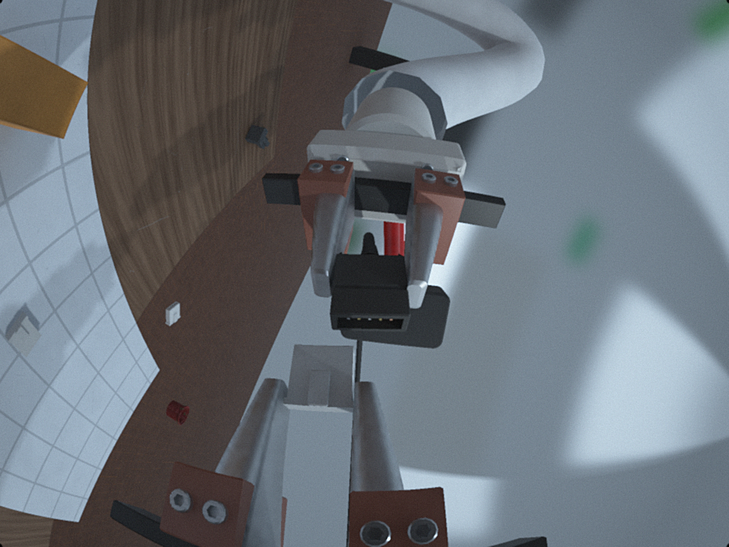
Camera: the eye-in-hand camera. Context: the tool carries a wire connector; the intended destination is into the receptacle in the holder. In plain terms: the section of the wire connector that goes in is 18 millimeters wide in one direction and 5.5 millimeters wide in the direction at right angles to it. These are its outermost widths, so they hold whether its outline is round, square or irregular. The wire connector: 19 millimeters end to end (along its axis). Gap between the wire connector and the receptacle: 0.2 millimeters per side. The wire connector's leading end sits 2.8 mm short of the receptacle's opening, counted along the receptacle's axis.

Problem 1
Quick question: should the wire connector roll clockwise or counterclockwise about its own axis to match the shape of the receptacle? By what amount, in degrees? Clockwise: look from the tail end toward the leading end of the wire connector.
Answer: 3° clockwise
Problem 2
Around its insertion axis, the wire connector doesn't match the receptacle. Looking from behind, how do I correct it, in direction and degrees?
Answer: Clockwise by 3°
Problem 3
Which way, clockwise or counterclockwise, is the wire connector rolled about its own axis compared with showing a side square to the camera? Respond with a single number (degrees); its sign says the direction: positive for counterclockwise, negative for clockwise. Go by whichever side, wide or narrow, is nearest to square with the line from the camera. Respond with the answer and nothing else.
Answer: +10
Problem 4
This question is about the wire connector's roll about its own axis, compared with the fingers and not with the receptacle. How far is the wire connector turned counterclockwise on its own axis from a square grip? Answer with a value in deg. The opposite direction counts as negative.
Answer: 0
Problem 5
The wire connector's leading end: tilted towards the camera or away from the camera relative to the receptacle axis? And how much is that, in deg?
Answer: 0°
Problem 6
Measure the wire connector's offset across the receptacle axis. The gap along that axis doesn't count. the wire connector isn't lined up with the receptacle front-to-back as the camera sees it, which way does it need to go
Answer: forward, toward the camera
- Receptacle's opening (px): (369, 323)
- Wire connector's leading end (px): (324, 348)
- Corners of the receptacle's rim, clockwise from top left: (336, 317), (404, 318), (401, 329), (337, 328)
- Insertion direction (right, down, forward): [0.01, -0.76, 0.65]
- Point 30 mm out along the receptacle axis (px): (369, 433)
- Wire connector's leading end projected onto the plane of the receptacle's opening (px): (325, 340)
